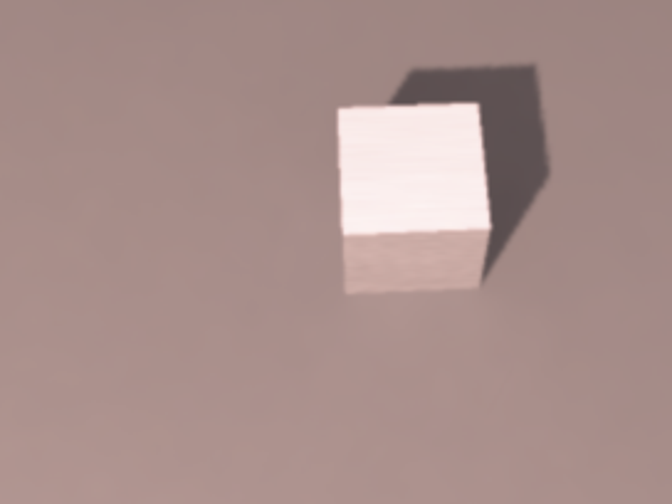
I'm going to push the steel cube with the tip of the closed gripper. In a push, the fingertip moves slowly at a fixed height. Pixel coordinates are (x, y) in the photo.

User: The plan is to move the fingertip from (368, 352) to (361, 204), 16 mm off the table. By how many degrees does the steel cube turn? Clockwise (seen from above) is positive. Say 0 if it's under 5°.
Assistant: 38
